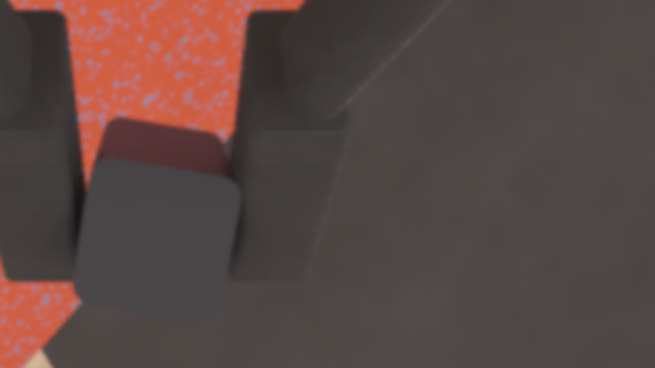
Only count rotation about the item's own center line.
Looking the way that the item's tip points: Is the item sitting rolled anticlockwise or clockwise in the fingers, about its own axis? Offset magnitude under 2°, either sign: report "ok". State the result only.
clockwise
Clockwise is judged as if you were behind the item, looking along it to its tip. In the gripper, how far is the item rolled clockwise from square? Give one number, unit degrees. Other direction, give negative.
10
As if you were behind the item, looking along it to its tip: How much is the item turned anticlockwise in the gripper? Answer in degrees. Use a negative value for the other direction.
-10
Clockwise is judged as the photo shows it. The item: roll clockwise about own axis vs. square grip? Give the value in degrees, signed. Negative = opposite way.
10
